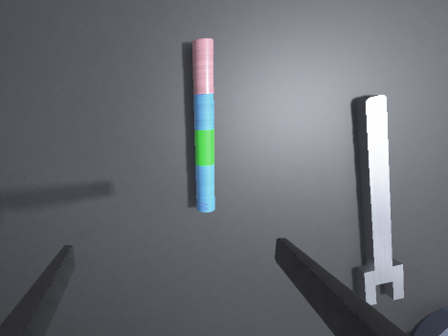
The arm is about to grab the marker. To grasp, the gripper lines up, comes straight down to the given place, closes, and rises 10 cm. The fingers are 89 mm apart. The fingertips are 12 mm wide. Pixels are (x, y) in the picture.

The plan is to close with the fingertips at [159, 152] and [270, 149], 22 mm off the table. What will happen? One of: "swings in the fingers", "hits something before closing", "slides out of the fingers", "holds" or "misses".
misses
